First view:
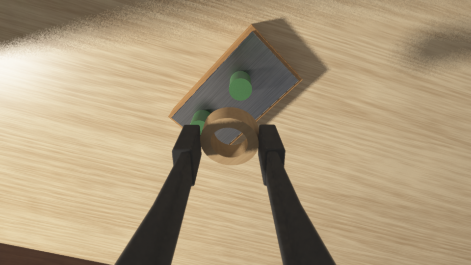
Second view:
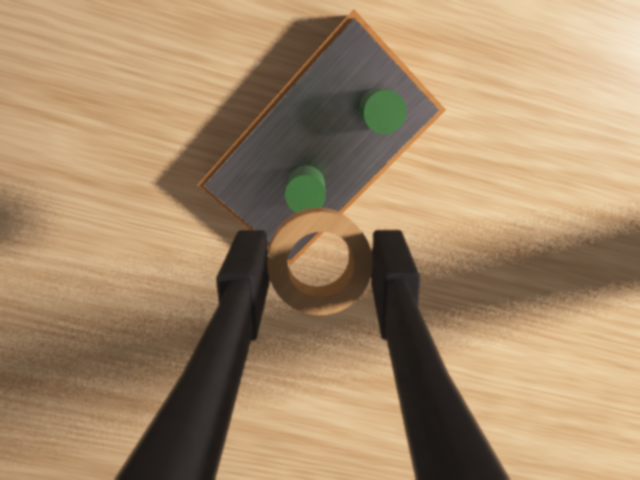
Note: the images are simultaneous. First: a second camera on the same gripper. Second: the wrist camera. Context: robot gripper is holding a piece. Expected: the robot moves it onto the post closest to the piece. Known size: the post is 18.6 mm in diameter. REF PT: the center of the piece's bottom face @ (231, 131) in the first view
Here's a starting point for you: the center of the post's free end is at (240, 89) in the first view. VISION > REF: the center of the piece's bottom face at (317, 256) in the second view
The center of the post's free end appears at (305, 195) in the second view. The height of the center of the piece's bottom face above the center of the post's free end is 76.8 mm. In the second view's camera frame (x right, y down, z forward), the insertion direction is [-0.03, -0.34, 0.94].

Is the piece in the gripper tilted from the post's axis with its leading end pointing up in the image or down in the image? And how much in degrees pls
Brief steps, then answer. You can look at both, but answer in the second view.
Leading end at (317, 256)
10 mm back along its center line: (320, 263)
If it were straight, that would be at (318, 268)
The difference has a component of 4.8 px up in the image
At about 3.24 px/mm, that's 4.8 / 3.24 = 1.5 mm
Its rear end leans asin(1.5 / 10) = 9° that way, so its leading end points down in the image
So: down, 9°
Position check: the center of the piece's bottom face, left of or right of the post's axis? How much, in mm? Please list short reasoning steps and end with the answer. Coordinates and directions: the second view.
Leading end at (317, 256), post at (305, 195)
Gap along the axis ≈ 76.8 mm
Pushed straight on, it lands at (316, 196)
Its miss has a component of 10.9 px right
Scale that way ≈ 2.19 px/mm
Offset = 10.9 / 2.19 = 5.0 mm
So: right, 5.0 mm
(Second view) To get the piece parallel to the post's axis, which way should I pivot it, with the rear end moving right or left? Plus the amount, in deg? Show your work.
Leading end at (317, 256)
10 mm back along its center line: (320, 263)
If it were straight, that would be at (318, 268)
The difference has a component of 2.3 px right
At about 3.5 px/mm, that's 2.3 / 3.5 = 0.7 mm
Its rear end leans asin(0.7 / 10) = 4° that way, so its leading end points left
So: left, 4°
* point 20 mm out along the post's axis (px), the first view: (240, 97)
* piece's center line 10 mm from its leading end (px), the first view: (229, 142)
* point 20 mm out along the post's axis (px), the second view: (304, 206)
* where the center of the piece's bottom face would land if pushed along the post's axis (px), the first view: (234, 89)
